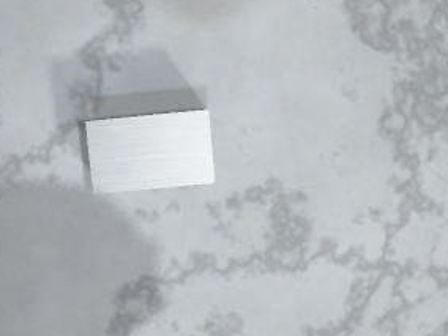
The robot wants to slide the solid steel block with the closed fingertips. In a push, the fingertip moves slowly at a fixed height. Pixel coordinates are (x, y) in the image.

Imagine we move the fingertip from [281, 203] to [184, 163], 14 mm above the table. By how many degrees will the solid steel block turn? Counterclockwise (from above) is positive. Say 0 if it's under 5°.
0
